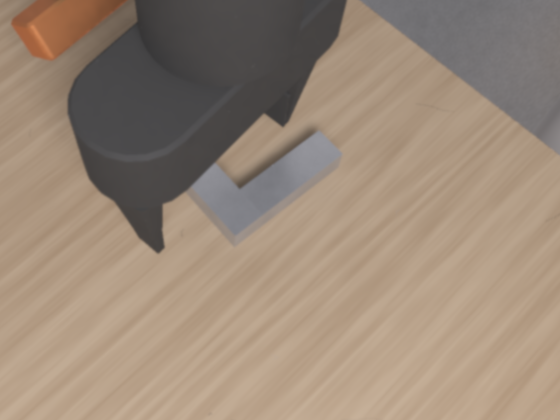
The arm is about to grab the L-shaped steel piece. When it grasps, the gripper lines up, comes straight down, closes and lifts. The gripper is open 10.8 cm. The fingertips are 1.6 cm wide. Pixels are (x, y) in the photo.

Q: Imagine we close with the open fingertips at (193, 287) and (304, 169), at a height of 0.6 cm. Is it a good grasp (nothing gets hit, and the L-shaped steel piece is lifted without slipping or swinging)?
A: No.
